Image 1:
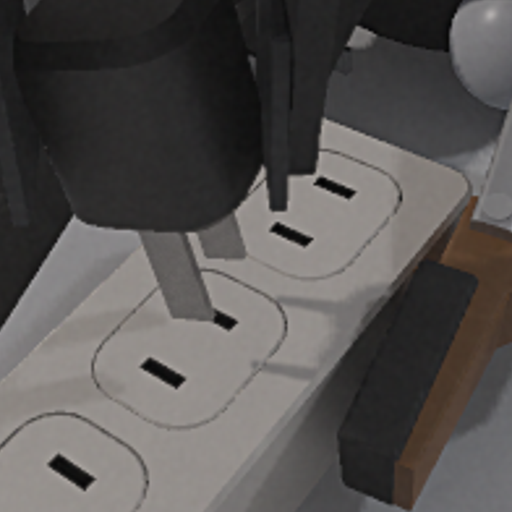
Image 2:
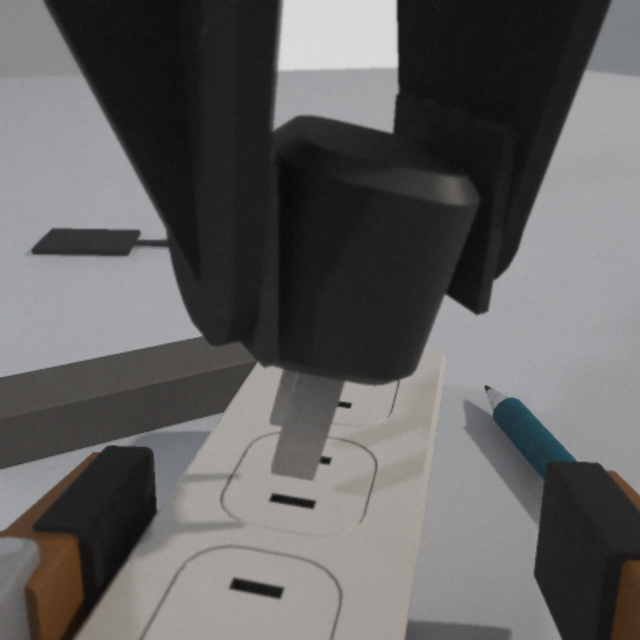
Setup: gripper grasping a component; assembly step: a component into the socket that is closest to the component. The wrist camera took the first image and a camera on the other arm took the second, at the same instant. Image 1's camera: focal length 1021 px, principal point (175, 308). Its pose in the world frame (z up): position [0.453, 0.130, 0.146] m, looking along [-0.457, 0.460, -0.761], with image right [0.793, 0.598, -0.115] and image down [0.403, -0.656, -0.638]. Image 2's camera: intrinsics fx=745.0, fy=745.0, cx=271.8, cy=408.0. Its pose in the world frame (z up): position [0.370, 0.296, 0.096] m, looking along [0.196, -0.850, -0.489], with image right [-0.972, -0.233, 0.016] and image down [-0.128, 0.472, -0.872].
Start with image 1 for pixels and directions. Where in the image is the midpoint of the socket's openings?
(189, 344)
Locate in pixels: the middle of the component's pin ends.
(210, 287)
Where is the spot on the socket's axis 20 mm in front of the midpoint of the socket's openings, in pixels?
(174, 252)
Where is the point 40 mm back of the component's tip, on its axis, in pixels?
(125, 43)
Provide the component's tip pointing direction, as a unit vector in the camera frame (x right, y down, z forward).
[0.28, 0.71, 0.65]
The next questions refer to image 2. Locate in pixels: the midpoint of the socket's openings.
(301, 478)
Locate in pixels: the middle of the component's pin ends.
(290, 450)
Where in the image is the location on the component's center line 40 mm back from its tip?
(365, 192)
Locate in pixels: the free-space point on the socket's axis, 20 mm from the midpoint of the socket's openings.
(306, 368)
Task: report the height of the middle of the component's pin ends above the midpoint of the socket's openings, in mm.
8 mm
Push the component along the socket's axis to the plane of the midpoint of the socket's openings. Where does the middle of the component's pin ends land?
(288, 495)
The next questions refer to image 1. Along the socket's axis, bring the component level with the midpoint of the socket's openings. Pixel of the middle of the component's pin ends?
(215, 323)
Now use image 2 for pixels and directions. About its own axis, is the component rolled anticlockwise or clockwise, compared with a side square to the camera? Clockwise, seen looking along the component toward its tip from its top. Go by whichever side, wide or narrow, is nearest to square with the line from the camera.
Anticlockwise
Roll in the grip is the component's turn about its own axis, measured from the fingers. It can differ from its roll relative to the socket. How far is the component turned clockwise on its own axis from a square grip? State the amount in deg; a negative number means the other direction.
+25
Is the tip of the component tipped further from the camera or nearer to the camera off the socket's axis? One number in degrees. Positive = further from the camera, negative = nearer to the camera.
+2
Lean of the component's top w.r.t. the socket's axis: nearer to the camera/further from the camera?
Nearer
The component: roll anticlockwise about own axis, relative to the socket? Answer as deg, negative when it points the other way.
+16
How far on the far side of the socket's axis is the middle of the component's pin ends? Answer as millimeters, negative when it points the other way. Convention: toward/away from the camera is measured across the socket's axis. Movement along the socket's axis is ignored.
-5
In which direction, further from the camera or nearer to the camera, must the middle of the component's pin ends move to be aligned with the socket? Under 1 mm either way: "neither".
Further
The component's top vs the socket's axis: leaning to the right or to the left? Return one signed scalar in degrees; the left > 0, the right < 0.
-12
